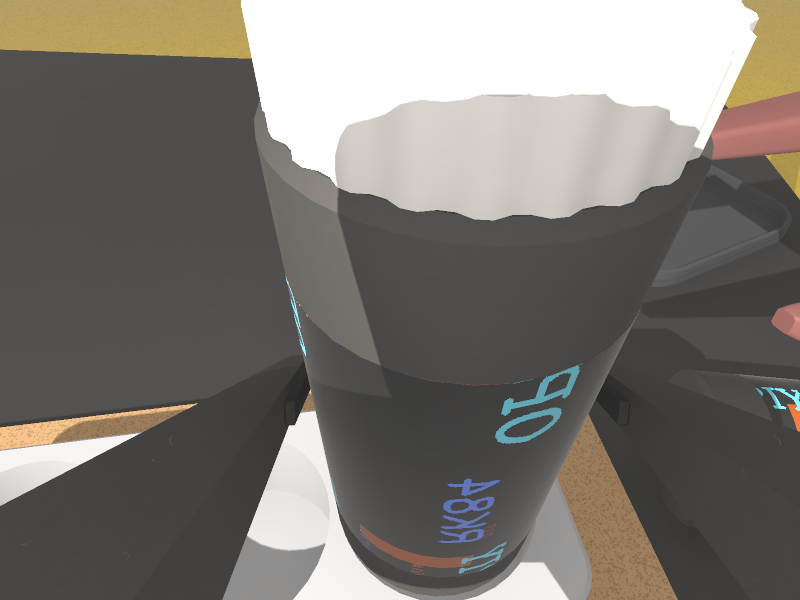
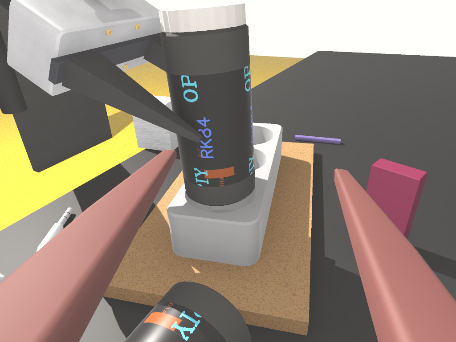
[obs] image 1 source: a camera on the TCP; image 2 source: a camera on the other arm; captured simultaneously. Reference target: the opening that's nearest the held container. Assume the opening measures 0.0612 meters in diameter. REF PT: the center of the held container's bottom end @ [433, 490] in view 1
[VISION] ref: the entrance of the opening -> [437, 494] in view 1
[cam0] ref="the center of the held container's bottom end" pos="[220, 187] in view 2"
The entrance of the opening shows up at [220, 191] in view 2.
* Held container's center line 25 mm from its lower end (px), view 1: [437, 452]
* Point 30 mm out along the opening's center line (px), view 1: [441, 443]
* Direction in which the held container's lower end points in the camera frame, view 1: [0.00, 0.69, 0.72]
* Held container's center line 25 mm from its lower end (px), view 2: [217, 161]
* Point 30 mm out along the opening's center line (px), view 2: [219, 160]
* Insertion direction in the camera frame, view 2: [0.03, 0.87, 0.49]
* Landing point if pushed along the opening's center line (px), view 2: [220, 190]
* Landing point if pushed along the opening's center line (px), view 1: [433, 495]
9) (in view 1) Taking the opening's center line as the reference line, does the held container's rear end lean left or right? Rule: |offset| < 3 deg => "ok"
ok
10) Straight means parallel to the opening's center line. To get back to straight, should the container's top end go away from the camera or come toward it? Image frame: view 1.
Away
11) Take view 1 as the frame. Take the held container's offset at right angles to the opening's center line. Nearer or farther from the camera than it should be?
nearer
